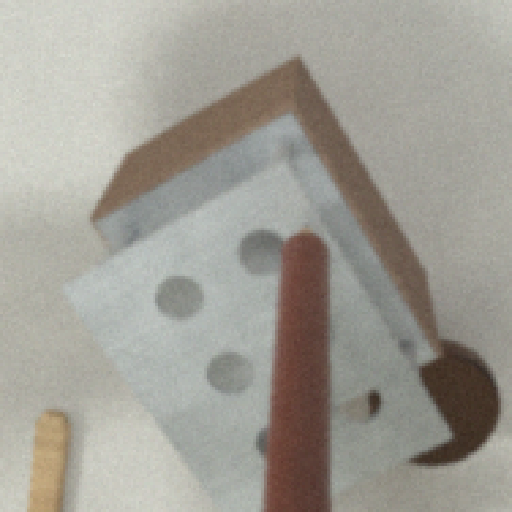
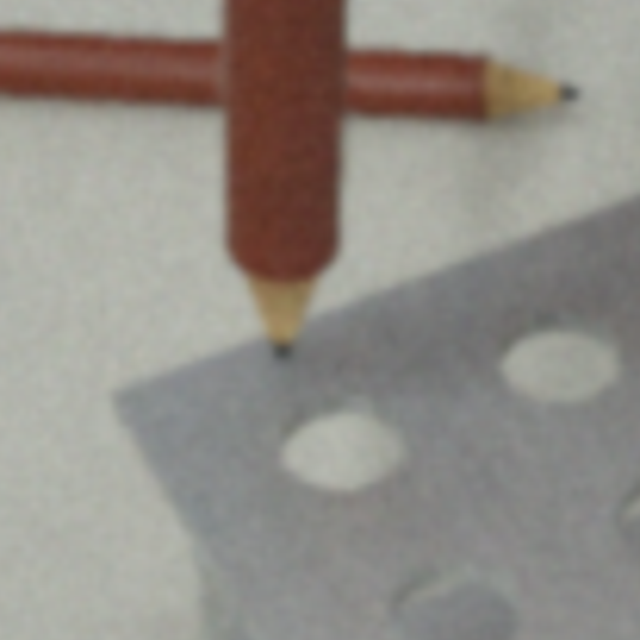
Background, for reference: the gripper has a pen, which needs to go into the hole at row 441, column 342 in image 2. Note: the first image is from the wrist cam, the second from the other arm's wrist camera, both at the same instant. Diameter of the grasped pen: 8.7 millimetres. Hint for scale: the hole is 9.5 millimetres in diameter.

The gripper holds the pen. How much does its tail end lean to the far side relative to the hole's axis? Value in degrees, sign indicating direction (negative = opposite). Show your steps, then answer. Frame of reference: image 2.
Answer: If it were straight, the pen would be seen about 45° from end-on
It's seen about 44° from end-on
Its tail end leans 45 - 44 = 1° to the near side, so its leading end points to the far side
So: -1
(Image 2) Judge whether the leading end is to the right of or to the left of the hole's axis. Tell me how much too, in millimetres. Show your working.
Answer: Leading end at (281,357), hole at (342,441)
Gap along the axis ≈ 0.2 mm
Pushed straight in, it lands at (281,359)
Its miss has a component of 53.7 px left
Scale that way ≈ 13.12 px/mm
Offset = 53.7 / 13.12 = 4.1 mm
So: Left, 4.1 mm
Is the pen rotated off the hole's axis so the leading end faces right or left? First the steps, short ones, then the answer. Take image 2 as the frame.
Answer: Leading end at (281,357)
30 mm back along its center line: (284,45)
If it were straight, that would be at (249,43)
The difference has a component of 34.8 px right
At about 14.58 px/mm, that's 34.8 / 14.58 = 2.4 mm
Its tail end leans asin(2.4 / 30) = 5° that way, so its leading end points left
So: Left
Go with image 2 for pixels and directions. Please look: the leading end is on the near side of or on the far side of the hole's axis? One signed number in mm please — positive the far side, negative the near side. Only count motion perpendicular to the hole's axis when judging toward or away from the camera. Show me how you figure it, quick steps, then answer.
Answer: Image 2: leading end at (281,357), hole at (342,441)
Image 1: leading end at (306,226), hole at (262,252)
Let g be the gap along the axis, d the offset away from image 2's camera, and s the offset to the right in image 2
s ≈ -4.1 mm
In image 2 it looks 6.6 mm out along the axis: 0.68 g + 0.73 d + 0.01 s = 6.6
In image 1 it looks 7.4 mm across the axis (right is positive): 0.96 d + 0.28 s = 7.4
Solving: g = 0.2 mm, d = 8.9 mm
So: 8.9
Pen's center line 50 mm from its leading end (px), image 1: (301,361)
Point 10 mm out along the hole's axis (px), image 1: (260,272)
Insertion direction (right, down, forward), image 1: [-0.05, -0.47, 0.88]
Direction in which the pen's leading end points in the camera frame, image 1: [-0.04, -0.54, 0.84]
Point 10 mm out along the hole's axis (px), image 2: (335,345)
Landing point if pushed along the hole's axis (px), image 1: (306,226)
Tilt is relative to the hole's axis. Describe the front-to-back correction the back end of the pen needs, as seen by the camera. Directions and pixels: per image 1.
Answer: Leaning toward the camera
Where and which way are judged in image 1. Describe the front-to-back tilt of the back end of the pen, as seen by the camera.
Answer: Leaning away from the camera
